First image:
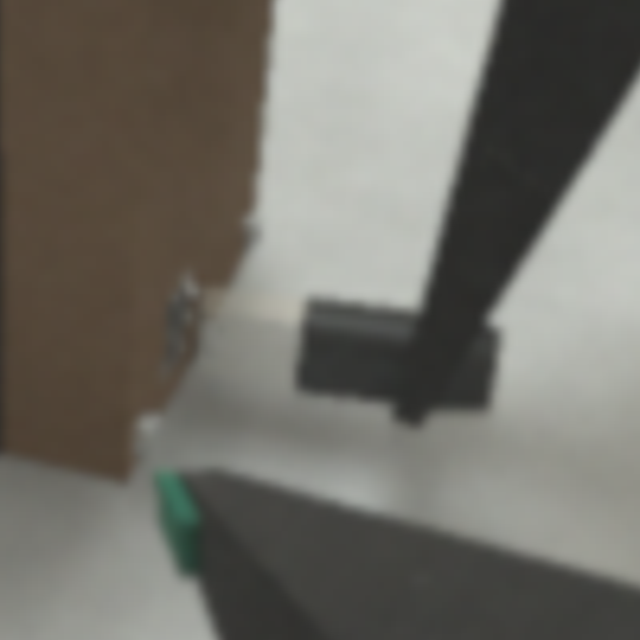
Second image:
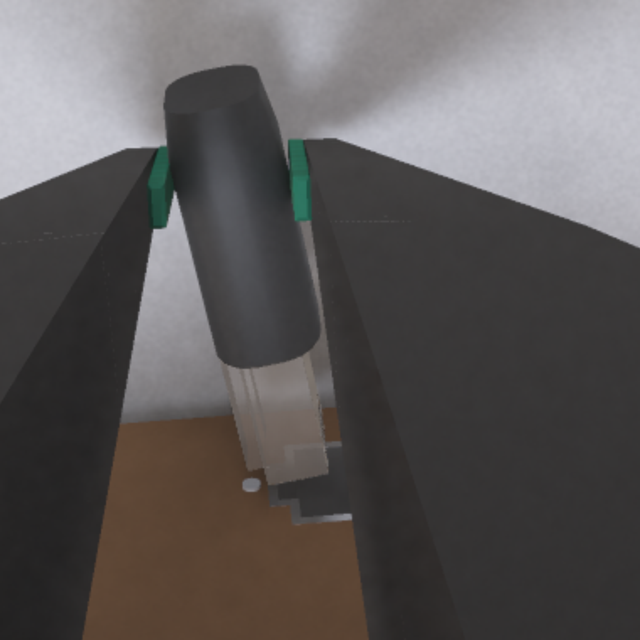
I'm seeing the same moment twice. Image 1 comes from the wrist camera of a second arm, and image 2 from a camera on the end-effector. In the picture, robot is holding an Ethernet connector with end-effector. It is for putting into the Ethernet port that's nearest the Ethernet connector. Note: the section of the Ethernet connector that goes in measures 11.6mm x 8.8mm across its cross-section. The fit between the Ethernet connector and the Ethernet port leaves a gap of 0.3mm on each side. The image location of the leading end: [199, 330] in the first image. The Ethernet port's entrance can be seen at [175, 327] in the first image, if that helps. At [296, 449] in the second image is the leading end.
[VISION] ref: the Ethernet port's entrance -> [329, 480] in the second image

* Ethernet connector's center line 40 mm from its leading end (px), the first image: [471, 366]
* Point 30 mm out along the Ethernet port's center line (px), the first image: [375, 373]
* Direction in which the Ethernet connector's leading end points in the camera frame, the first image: [-0.98, -0.14, 0.15]
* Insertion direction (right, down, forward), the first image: [-0.94, -0.23, 0.27]
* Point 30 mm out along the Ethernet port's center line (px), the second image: [320, 233]
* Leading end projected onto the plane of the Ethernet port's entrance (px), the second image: [297, 470]
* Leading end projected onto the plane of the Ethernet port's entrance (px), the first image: [181, 326]
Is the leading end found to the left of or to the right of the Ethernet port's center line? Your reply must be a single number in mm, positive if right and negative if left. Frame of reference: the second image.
-3.5
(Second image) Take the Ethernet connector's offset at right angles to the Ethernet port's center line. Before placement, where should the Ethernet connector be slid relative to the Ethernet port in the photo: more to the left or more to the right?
It should be slid more to the right.
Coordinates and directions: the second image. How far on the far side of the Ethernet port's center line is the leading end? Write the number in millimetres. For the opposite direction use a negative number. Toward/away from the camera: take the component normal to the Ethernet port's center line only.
2.0
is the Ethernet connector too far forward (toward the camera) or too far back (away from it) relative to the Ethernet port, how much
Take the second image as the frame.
too far back, 2.0 mm
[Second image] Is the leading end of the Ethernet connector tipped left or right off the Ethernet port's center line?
Right
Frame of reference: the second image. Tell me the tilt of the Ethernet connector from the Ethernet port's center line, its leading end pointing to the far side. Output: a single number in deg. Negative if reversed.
0
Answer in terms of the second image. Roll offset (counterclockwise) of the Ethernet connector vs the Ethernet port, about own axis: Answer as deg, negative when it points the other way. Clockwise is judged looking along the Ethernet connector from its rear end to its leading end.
-2
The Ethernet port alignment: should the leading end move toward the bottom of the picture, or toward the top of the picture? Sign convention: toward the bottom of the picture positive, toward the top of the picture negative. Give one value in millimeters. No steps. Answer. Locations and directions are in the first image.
0.4
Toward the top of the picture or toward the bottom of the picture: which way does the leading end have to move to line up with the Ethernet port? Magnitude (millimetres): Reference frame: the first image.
Down, 0.4 mm
